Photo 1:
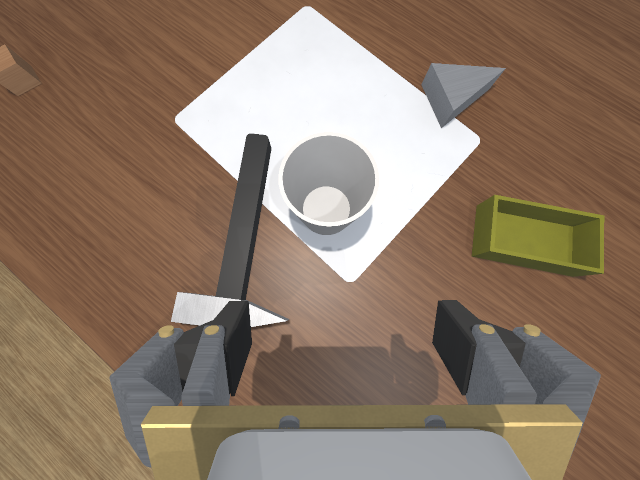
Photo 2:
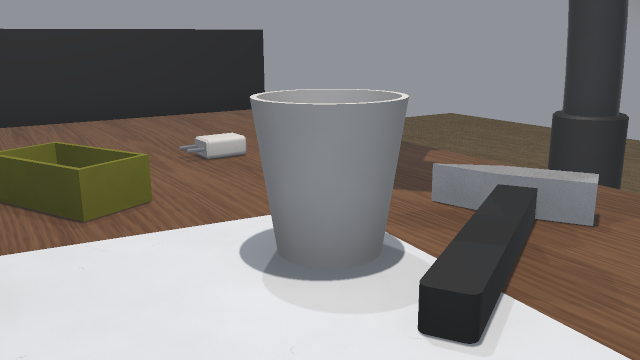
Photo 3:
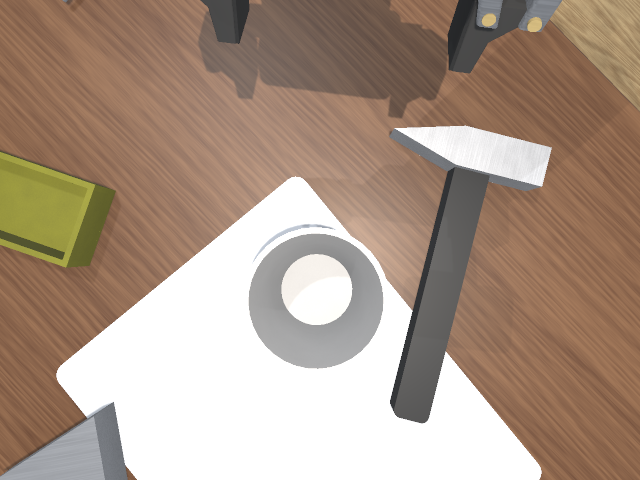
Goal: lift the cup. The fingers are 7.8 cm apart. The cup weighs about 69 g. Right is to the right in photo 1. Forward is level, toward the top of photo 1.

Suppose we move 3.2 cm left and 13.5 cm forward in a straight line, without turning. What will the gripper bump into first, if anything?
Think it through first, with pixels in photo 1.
Path of the gripper's tip: (342, 322) to (277, 53)
Height above the table: 18.7 cm to 18.7 cm
Nothing is in the way.
Answer: Nothing
